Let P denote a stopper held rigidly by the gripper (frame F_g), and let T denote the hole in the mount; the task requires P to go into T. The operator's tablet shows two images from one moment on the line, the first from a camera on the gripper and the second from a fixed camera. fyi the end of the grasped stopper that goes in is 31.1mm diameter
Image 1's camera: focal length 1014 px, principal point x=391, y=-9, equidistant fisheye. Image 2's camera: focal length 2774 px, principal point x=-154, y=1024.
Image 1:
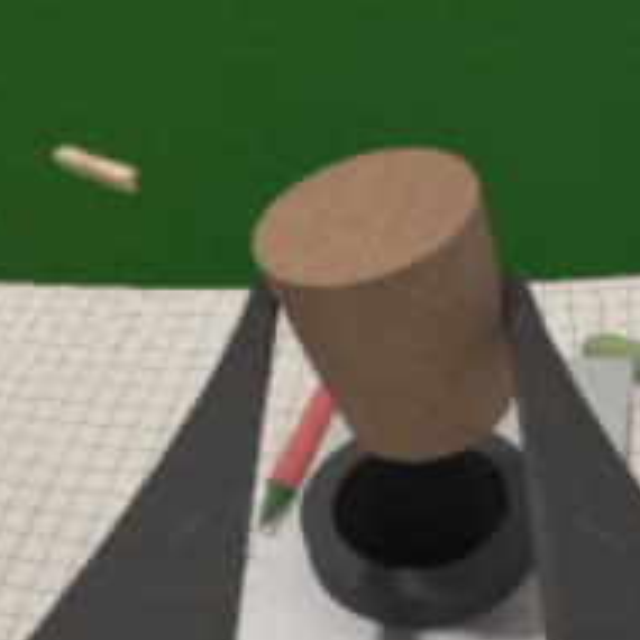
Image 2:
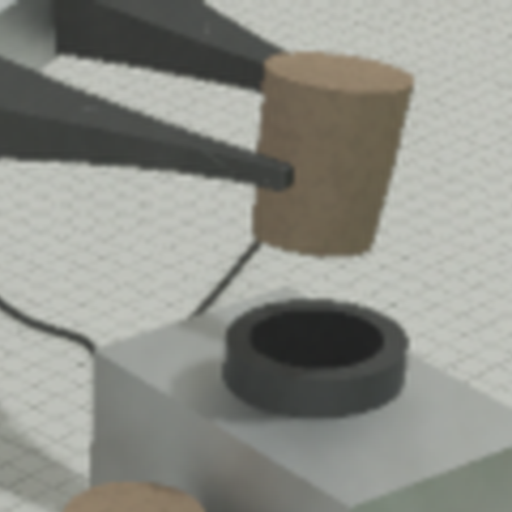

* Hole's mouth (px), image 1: x=419, y=501
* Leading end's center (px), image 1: x=431, y=397
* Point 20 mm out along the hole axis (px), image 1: x=407, y=423
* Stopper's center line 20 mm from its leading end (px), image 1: x=397, y=303
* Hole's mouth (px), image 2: x=316, y=338
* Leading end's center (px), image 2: x=312, y=238
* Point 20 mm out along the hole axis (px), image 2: x=323, y=257
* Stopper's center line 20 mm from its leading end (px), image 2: x=327, y=149
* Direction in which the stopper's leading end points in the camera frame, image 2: [-0.08, 0.84, 0.54]
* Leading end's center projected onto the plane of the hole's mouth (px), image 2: x=303, y=344
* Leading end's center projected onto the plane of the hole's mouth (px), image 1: x=445, y=500
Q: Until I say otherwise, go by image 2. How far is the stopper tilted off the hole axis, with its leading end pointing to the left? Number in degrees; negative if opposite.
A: 5
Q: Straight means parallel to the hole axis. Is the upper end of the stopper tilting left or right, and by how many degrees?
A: Right, 5 degrees
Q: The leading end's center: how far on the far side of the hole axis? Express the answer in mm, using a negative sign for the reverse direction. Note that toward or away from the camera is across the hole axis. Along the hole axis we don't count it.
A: -3
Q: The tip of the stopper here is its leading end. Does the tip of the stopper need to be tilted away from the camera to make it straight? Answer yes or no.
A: yes
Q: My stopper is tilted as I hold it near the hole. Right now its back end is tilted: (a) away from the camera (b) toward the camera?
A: a
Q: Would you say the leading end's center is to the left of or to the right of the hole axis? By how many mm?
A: Left, 3 mm
